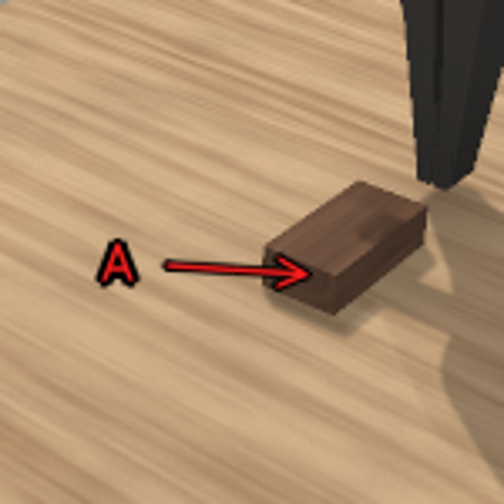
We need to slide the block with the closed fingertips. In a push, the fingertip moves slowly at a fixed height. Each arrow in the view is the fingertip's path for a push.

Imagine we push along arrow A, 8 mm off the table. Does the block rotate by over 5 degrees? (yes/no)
yes
